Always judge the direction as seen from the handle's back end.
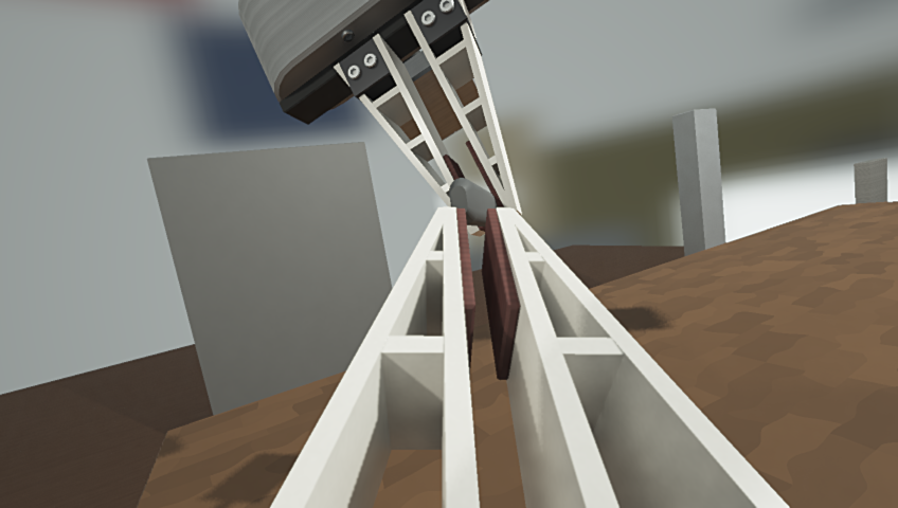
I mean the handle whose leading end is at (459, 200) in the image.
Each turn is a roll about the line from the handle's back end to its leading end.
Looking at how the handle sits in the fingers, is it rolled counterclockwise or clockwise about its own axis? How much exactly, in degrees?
Counterclockwise, 20°
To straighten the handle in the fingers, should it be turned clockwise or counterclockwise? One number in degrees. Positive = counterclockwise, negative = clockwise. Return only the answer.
-20
